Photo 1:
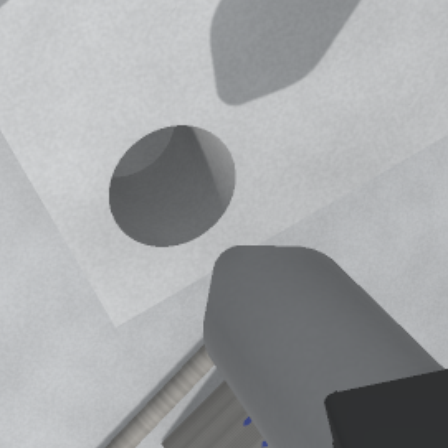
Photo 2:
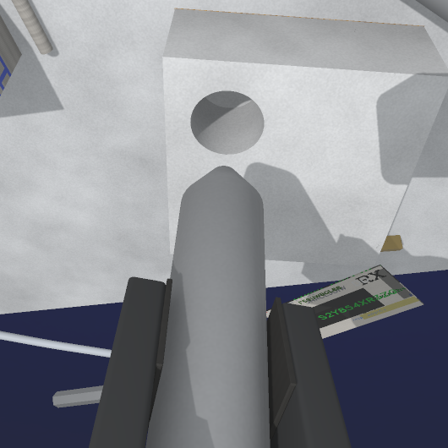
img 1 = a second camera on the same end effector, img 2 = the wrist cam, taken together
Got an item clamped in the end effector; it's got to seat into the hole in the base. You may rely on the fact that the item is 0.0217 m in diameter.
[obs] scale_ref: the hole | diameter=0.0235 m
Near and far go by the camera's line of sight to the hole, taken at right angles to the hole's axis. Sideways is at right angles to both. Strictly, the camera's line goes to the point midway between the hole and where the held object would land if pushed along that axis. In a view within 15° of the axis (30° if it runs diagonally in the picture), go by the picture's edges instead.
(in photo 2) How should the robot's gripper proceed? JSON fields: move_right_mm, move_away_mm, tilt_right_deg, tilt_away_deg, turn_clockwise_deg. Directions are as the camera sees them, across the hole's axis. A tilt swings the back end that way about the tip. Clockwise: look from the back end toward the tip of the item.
{"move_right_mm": 0.1, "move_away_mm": 0.4, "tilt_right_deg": 0, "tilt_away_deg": 0, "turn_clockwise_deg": 0}
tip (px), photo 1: [236, 267]
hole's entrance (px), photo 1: [173, 187]
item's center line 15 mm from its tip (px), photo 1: [284, 324]
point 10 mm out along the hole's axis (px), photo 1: [195, 213]
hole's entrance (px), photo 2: [227, 124]
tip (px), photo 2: [223, 176]
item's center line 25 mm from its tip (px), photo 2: [220, 240]
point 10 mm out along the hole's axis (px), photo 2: [226, 142]
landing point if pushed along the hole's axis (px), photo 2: [226, 123]
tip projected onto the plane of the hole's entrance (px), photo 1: [171, 188]
